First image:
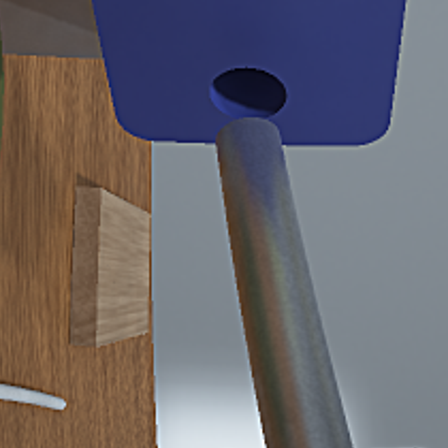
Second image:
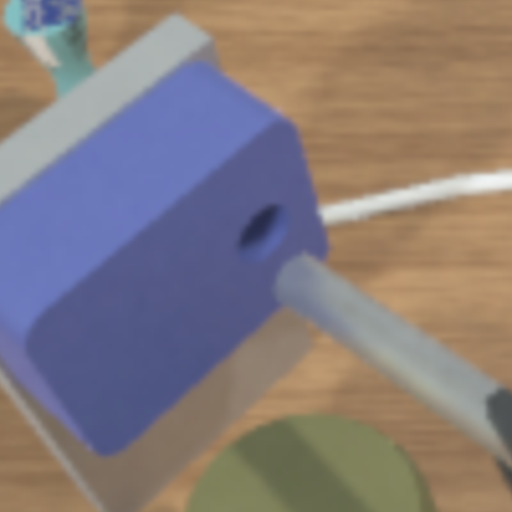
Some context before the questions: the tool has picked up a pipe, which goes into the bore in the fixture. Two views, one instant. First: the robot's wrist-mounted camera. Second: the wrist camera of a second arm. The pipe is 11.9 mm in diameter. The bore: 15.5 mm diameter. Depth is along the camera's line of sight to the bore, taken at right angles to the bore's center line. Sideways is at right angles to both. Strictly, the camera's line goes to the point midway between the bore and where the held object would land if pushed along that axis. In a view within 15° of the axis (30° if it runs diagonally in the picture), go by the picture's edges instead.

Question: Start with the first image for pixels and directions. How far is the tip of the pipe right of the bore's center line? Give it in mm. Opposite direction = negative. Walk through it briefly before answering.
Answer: Leading end at (247, 139), bore at (248, 94)
Gap along the axis ≈ 14.9 mm
Pushed straight in, it lands at (251, 81)
Its miss has a component of 2.6 px right
Scale that way ≈ 5.04 px/mm
Offset = 2.6 / 5.04 = 0.5 mm
Final answer: 0.5
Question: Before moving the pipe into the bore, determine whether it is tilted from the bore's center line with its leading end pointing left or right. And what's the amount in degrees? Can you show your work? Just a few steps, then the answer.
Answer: Leading end at (247, 139)
50 mm back along its center line: (296, 388)
If it were straight, that would be at (235, 395)
The difference has a component of 59.7 px right
At about 6.9 px/mm, that's 59.7 / 6.9 = 8.7 mm
Its back end leans asin(8.7 / 50) = 10° that way, so its leading end points left
Final answer: left, 10 degrees
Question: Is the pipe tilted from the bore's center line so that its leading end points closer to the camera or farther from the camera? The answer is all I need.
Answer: farther
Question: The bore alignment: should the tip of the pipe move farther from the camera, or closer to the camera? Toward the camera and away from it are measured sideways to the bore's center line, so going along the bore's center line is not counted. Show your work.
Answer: The first image: leading end at (247, 139), bore at (248, 94)
The second image: leading end at (296, 279), bore at (263, 234)
Let g be the gap along the axis, d the offset away from the first image's camera, and s the offset to the right in the first image
s ≈ 0.5 mm
In the first image it looks 8.2 mm out along the axis: 0.74 g + 0.68 d = 8.2
In the second image it looks 3.5 mm across the axis (down is positive): -0.91 d - 0.41 s = 3.5
Solving: g = 14.8 mm, d = -4.1 mm
Final answer: farther
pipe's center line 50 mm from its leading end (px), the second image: (458, 391)
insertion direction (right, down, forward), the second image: [-0.76, -0.52, 0.39]
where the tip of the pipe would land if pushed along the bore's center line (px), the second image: (250, 243)
